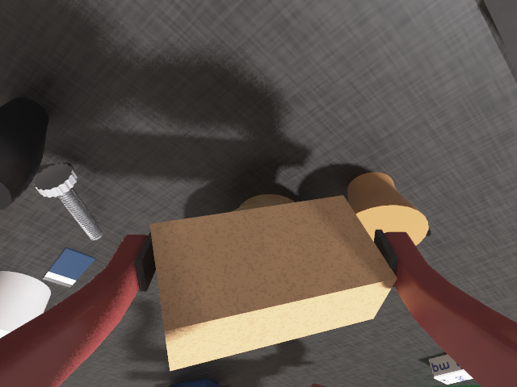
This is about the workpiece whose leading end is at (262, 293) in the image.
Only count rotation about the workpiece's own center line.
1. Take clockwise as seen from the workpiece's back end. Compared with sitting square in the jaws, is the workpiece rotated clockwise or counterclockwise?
Counterclockwise
